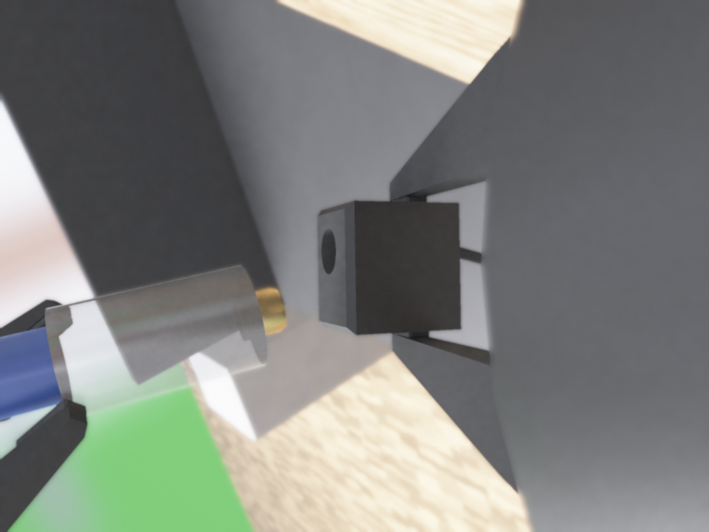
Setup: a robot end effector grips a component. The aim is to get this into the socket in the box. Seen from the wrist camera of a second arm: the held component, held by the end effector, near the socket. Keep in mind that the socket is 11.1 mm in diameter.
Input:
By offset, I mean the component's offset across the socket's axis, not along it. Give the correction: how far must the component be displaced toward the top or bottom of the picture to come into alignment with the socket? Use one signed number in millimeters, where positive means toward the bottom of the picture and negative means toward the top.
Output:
-13 mm
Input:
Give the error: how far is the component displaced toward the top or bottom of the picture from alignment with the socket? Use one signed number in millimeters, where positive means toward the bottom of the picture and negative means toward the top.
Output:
+13 mm
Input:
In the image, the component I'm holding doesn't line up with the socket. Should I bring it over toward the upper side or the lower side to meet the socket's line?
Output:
upper
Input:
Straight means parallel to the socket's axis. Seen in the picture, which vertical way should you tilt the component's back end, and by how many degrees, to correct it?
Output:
Up, 12°
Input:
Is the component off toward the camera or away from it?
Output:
away
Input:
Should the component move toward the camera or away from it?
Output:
toward
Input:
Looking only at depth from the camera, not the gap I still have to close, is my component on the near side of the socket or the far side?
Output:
It's on the far side.
